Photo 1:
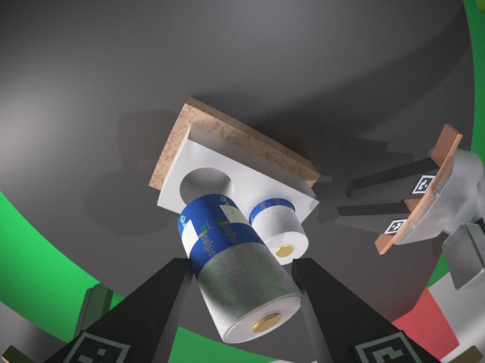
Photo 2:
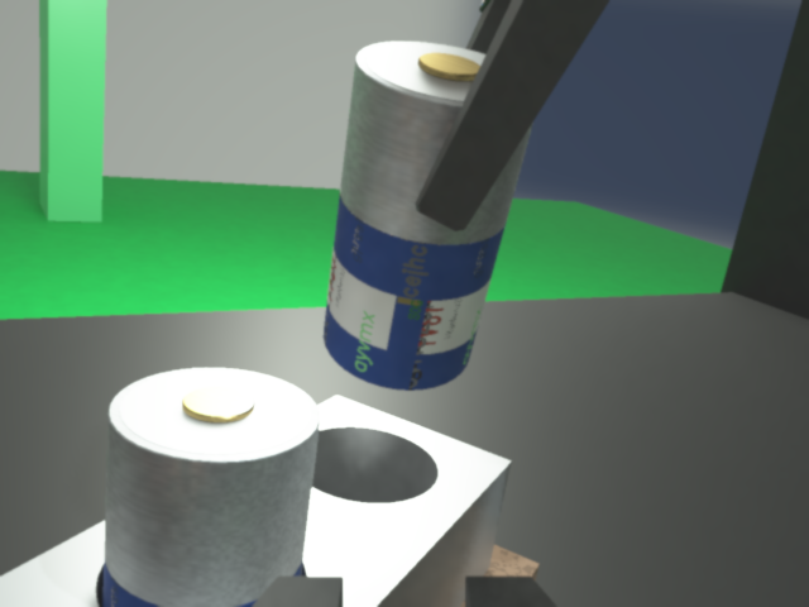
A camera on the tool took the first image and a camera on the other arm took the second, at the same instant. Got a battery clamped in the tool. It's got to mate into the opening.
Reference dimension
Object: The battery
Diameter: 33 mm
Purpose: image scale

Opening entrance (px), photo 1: [206, 191]
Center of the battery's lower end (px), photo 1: [208, 220]
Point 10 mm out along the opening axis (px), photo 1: [206, 200]
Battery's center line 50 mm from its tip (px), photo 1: [252, 298]
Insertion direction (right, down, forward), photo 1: [-0.13, -0.53, 0.84]
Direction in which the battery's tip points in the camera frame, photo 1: [-0.43, -0.48, 0.77]
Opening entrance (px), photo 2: [364, 461]
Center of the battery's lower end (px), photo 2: [397, 341]
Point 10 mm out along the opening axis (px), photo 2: [370, 423]
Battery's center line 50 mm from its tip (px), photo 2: [438, 129]
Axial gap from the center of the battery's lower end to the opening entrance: 31.3 mm
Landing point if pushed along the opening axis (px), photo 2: [378, 465]
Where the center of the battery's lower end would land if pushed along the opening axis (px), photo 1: [208, 187]
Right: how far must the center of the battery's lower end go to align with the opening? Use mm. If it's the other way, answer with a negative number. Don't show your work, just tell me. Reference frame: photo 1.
-0.9
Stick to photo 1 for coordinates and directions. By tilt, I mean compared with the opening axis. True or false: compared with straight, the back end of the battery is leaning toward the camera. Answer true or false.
true
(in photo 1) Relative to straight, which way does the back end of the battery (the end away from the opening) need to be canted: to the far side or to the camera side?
Far side
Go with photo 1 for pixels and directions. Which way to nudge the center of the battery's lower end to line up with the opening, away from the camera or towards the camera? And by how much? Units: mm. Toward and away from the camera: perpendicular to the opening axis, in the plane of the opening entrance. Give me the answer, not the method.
Away, 3.4 mm
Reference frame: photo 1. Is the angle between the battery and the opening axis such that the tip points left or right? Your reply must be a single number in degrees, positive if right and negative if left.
-18
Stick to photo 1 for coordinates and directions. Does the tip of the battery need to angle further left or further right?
Further right
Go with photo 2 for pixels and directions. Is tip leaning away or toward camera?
away
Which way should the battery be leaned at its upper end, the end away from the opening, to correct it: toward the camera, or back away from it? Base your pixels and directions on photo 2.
Back away from it
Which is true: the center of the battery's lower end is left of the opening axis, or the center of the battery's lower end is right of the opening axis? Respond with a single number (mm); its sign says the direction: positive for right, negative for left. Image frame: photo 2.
3.4
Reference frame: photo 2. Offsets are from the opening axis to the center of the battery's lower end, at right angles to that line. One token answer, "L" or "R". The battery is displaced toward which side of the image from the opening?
R
